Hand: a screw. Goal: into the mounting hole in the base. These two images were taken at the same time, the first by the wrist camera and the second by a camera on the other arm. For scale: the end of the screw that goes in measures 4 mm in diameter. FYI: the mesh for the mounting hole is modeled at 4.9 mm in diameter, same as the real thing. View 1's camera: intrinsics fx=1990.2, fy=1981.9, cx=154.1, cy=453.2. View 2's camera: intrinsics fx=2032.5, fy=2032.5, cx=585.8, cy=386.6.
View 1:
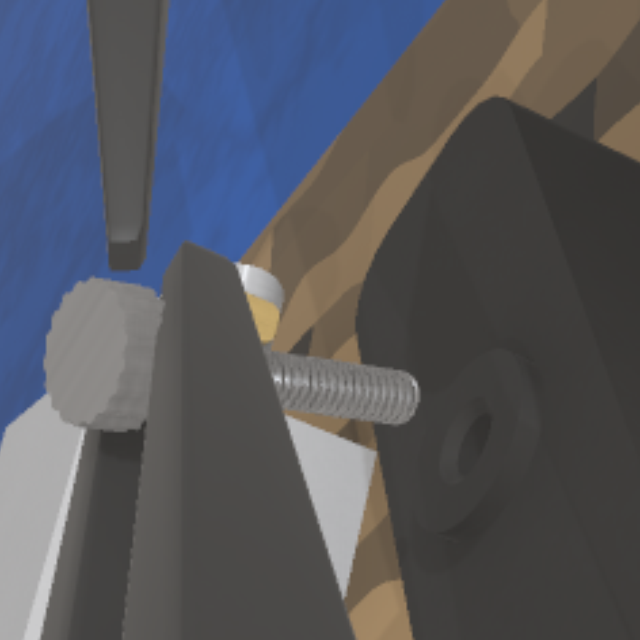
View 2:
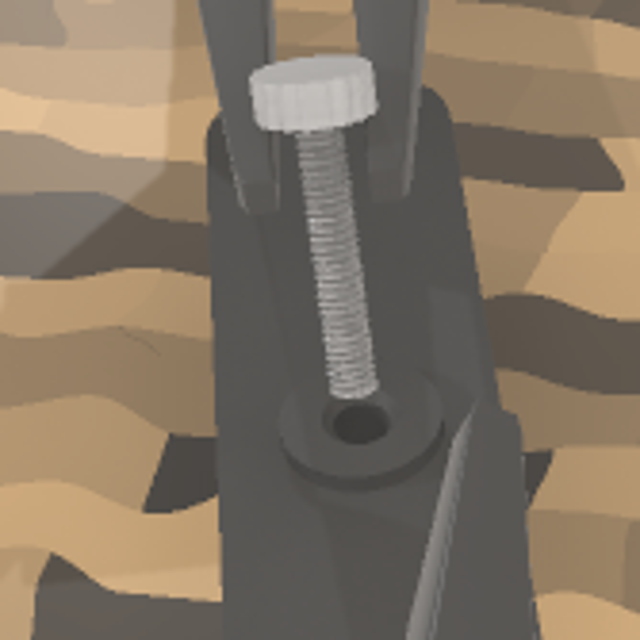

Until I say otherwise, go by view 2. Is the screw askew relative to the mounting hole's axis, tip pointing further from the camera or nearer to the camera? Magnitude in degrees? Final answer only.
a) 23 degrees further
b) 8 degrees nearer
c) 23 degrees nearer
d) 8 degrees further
c
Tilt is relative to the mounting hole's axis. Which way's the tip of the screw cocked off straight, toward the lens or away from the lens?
Toward
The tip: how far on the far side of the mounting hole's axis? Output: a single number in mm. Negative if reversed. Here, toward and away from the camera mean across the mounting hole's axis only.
-1.9
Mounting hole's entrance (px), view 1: [465, 440]
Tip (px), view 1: [401, 398]
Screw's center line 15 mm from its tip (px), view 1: [236, 374]
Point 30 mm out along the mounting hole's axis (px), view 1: [86, 283]
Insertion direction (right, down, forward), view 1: [0.89, 0.35, 0.28]
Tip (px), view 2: [354, 390]
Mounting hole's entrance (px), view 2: [360, 416]
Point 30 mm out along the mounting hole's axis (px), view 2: [320, 140]
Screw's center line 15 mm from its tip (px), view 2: [331, 219]
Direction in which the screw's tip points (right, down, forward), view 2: [0.08, 0.92, 0.38]
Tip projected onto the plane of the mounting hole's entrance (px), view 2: [360, 432]
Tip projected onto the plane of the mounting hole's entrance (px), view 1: [462, 423]
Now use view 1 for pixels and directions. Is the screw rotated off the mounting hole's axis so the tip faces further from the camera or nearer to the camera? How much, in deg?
20 degrees further
